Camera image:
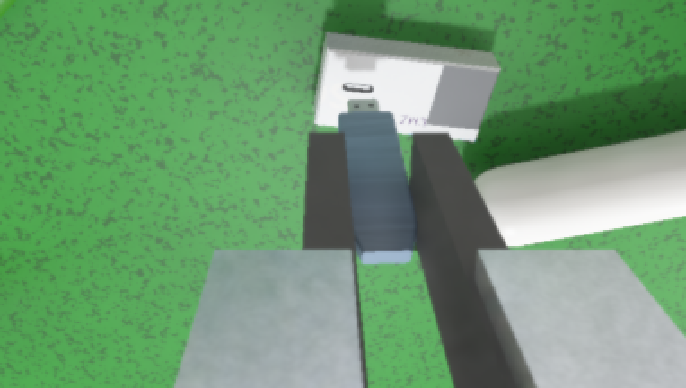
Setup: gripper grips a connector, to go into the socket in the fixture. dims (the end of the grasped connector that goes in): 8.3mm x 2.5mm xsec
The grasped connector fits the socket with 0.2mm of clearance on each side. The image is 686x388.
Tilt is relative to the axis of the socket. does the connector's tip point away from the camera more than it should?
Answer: no
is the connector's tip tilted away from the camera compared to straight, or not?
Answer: no
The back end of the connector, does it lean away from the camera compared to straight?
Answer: Yes
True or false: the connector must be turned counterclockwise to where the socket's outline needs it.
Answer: False
